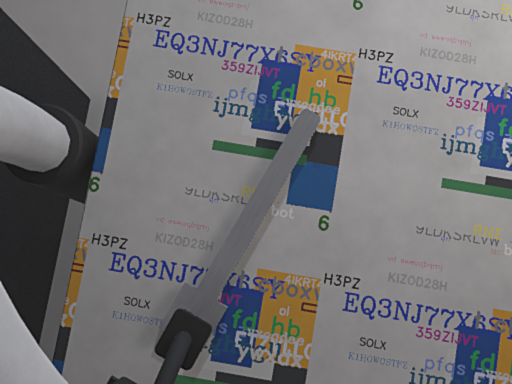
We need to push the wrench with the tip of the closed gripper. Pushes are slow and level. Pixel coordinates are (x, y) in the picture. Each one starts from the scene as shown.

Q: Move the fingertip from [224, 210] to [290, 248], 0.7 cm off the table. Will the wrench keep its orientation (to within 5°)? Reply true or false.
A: false

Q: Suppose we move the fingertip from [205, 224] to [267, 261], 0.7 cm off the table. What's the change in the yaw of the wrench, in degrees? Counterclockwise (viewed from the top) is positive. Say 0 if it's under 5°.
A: 21
